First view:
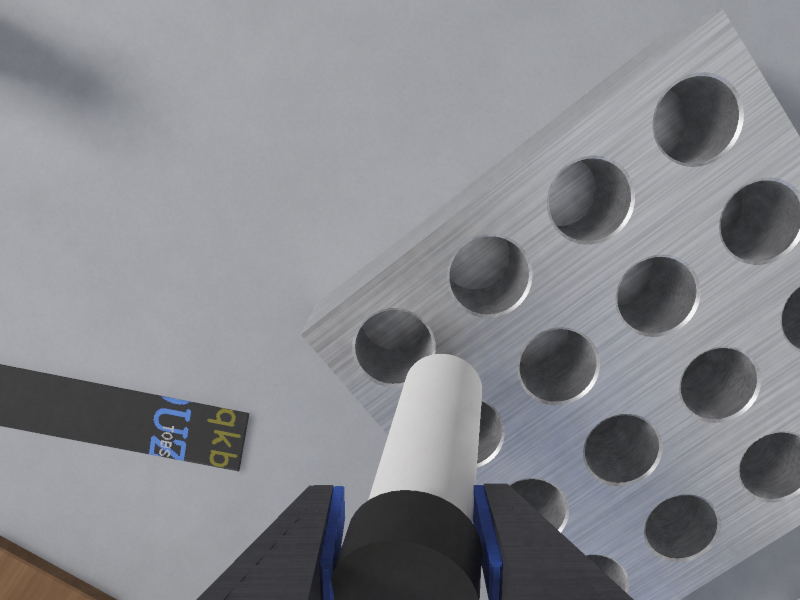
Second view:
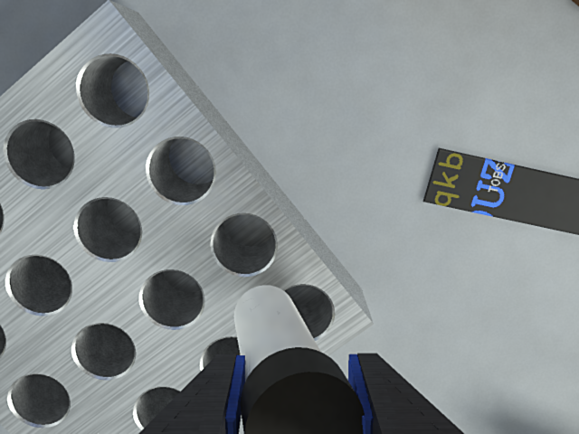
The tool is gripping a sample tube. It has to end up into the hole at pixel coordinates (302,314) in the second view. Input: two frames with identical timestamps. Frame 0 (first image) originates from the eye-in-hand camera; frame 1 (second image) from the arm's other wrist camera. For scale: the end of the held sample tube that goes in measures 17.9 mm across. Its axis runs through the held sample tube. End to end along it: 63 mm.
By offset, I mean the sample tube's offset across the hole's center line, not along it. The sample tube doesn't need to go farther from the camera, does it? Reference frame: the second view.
Yes, it does.
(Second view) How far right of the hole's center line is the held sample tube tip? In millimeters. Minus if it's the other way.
-11.7
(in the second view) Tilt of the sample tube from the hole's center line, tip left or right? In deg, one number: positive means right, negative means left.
-9
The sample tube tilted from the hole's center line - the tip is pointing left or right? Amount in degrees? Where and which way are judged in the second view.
9° left
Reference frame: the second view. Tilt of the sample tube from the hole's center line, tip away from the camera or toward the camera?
away
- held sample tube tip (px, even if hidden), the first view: [443, 386]
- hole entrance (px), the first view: [393, 348]
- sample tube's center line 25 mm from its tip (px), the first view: [431, 448]
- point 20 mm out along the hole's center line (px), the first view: [393, 377]
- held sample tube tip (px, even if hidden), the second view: [264, 313]
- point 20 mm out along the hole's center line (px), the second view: [304, 346]
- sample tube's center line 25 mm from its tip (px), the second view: [276, 346]
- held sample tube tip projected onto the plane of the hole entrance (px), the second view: [265, 297]
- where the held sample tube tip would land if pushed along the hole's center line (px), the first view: [440, 369]
